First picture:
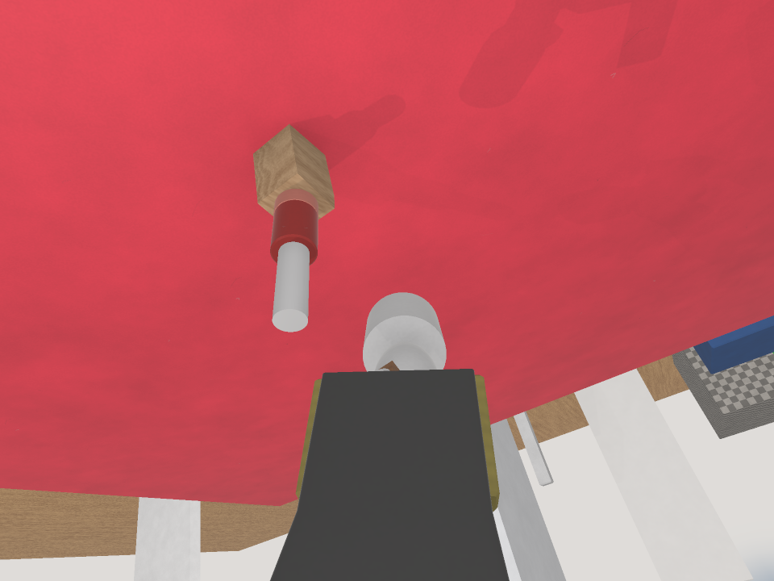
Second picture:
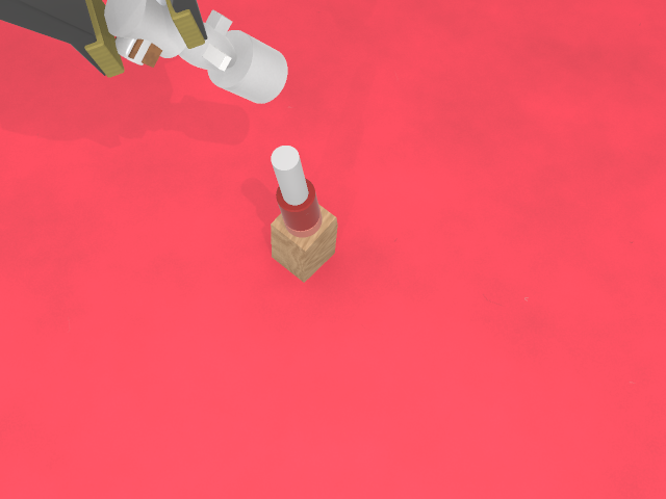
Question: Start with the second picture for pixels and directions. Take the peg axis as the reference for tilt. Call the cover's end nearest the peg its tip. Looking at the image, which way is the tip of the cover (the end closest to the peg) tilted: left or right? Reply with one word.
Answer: right
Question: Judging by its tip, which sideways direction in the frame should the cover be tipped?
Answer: Left
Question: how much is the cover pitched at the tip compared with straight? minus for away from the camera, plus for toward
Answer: -5°
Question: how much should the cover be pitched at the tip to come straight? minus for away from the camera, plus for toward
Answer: +5°
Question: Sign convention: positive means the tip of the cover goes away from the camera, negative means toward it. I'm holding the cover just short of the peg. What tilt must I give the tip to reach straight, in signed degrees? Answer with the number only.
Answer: -5
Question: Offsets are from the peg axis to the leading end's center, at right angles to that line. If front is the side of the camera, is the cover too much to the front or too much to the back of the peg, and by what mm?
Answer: Too much to the back, 33 mm.
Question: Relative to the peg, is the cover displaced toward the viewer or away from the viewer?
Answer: Away from the viewer
